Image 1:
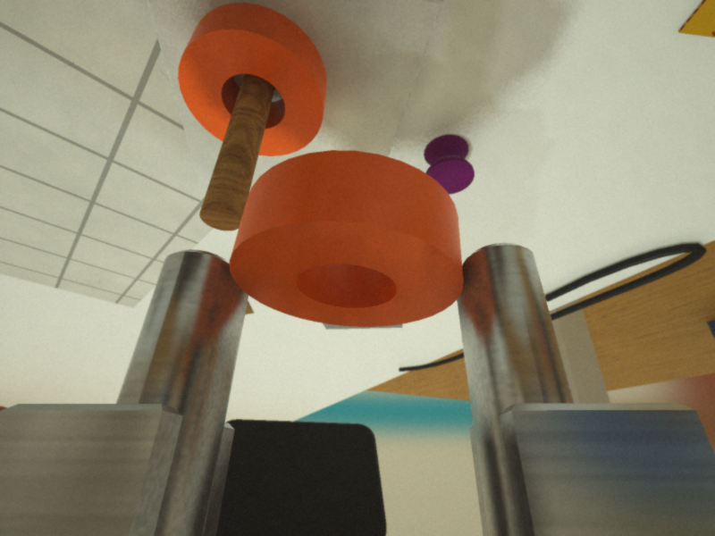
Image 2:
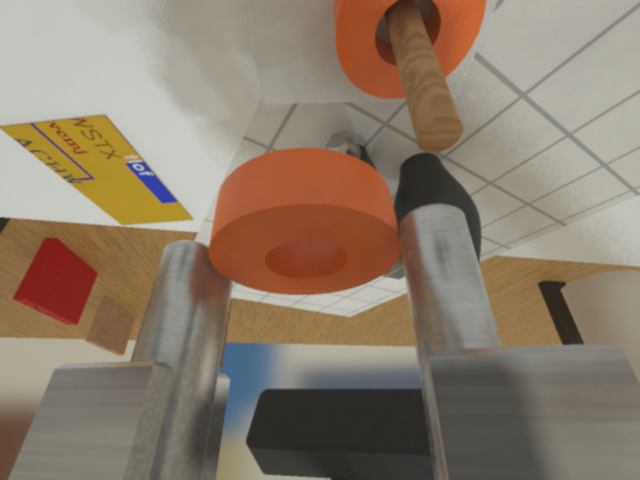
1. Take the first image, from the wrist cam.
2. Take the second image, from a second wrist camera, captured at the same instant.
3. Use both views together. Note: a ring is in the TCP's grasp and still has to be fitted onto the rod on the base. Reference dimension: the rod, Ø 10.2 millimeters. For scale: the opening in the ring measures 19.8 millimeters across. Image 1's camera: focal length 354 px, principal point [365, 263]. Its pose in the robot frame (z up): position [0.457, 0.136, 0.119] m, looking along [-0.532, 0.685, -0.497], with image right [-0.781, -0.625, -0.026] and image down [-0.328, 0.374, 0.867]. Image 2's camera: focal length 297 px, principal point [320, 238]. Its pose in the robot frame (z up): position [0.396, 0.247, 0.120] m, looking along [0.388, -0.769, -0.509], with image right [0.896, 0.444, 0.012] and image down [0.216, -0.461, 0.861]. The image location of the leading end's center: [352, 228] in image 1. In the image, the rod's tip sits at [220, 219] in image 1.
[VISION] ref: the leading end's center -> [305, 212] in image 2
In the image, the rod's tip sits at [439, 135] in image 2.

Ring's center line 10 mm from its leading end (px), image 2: [306, 245]
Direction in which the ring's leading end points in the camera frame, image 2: [-0.05, -0.85, 0.52]
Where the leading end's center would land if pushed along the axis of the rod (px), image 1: [354, 196]
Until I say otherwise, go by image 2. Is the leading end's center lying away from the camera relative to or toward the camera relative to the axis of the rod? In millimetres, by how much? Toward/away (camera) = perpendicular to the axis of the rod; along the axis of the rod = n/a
Away, 9.8 mm
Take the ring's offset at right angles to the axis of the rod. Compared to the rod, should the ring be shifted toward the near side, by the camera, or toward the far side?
Toward the near side, 9.8 mm.
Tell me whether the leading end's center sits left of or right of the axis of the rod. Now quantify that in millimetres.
Left, 34.4 mm
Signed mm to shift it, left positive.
-34.4 mm
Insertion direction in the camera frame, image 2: [-0.01, -0.86, 0.51]
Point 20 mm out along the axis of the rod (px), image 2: [461, 205]
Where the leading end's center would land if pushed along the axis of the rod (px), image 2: [306, 186]
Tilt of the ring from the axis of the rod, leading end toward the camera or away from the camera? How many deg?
0 deg
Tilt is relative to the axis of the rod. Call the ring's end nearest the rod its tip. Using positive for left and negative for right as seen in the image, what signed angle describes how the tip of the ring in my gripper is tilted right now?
2°
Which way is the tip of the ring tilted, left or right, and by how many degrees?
Left, 2 degrees
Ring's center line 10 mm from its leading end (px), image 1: [348, 268]
